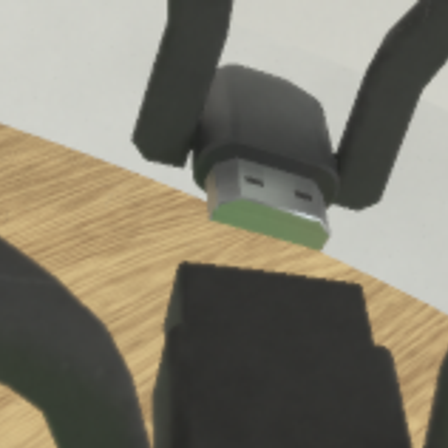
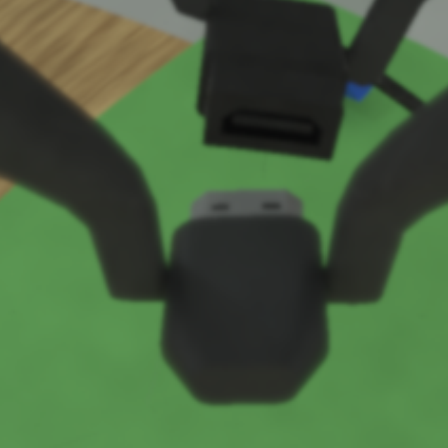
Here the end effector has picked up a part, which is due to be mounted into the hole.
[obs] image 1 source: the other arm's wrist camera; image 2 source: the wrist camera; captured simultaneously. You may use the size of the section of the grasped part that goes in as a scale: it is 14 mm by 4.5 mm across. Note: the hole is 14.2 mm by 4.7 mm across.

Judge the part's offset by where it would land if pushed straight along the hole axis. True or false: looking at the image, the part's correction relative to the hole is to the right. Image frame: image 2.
True
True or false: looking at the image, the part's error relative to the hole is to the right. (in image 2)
False
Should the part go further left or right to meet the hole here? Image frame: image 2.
right
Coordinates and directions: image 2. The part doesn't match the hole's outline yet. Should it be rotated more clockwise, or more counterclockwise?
It should be rotated more clockwise.
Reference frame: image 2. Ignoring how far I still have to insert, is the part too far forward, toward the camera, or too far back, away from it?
It's too far back.
